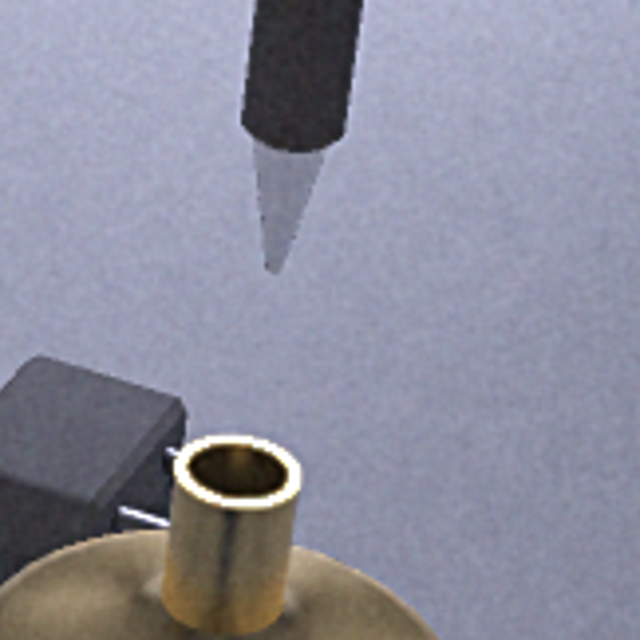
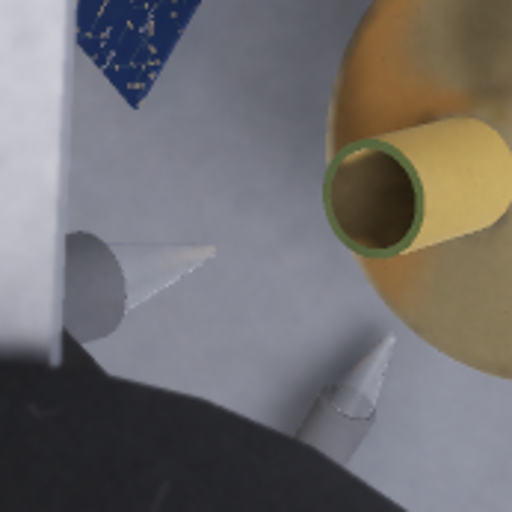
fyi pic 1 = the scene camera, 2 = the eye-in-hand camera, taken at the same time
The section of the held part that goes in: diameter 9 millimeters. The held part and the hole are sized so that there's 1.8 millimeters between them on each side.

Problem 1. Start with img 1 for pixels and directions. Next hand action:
It's lined up and straight, so guide it straight in.
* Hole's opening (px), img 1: (238, 471)
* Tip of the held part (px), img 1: (273, 269)
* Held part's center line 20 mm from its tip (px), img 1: (293, 116)
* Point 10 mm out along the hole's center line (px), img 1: (247, 401)
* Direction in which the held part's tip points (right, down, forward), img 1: [-0.07, 0.81, 0.58]
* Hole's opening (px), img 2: (372, 199)
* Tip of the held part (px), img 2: (209, 250)
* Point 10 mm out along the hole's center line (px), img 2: (320, 213)
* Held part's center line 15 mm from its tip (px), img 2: (114, 277)
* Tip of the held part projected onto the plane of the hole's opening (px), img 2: (366, 206)
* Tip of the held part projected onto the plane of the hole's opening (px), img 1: (246, 474)
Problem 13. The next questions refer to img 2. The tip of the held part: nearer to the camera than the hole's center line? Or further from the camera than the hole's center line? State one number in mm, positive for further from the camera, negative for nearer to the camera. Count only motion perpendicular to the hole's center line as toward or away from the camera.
+1.1
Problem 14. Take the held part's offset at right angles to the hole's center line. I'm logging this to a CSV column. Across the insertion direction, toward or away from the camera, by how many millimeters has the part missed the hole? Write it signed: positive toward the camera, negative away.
-1.1
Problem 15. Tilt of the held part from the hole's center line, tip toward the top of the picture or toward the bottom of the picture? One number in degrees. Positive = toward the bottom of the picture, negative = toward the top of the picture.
0
